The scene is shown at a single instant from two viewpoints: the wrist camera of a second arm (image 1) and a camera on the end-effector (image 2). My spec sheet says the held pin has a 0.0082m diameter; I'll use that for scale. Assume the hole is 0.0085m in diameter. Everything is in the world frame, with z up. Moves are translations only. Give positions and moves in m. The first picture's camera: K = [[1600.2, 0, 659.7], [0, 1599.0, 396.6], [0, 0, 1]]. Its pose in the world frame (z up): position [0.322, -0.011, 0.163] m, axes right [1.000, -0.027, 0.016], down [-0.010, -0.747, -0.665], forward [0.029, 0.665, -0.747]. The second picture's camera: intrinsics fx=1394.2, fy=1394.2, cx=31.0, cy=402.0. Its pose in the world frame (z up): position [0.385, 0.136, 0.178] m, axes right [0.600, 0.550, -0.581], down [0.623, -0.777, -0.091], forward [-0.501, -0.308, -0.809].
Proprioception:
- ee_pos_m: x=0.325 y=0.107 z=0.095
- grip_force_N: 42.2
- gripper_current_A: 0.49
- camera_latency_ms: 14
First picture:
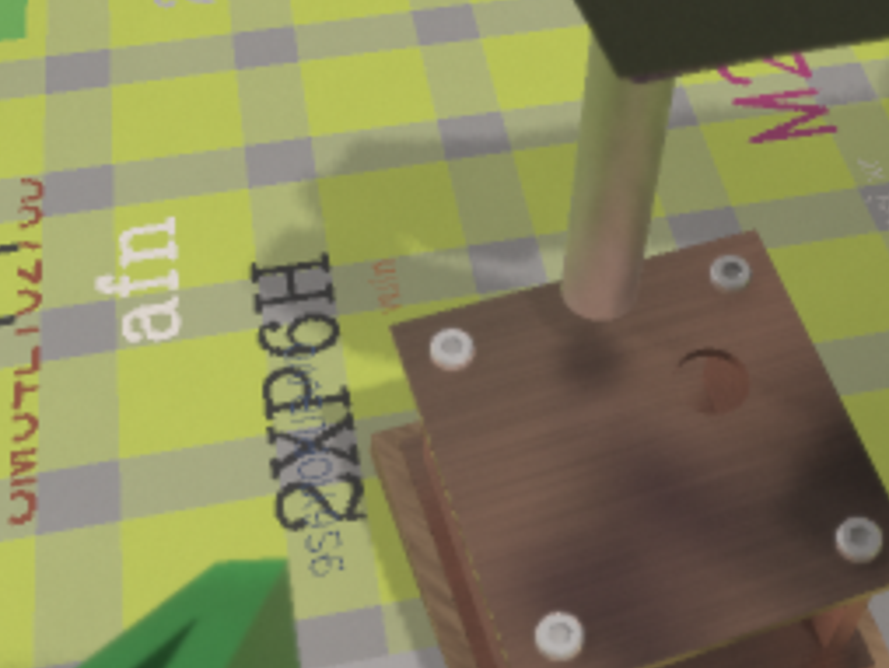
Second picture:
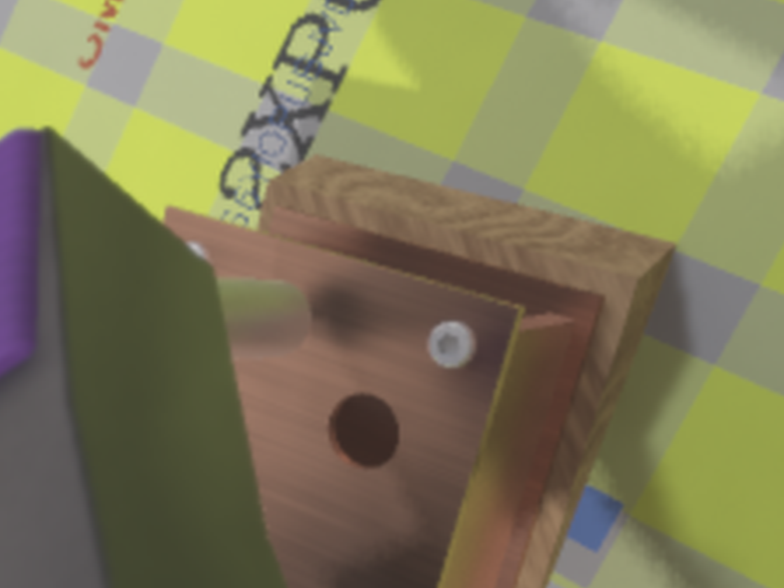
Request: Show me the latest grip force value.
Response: 42.2 N

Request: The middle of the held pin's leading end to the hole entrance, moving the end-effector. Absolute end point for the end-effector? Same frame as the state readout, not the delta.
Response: x=0.337 y=0.102 z=0.087
